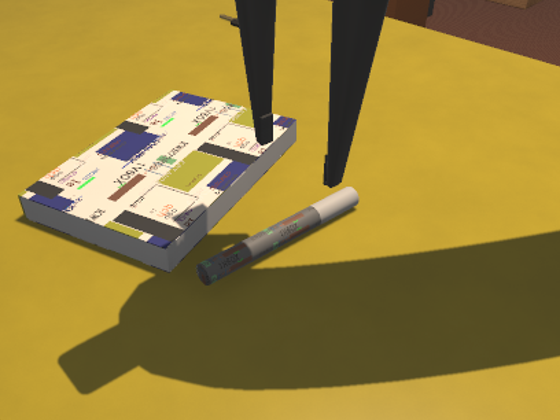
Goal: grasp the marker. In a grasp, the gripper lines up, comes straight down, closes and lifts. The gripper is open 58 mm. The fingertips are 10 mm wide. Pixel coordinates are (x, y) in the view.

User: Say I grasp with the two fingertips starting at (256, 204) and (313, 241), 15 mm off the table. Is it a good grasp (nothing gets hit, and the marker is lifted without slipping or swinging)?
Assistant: No.
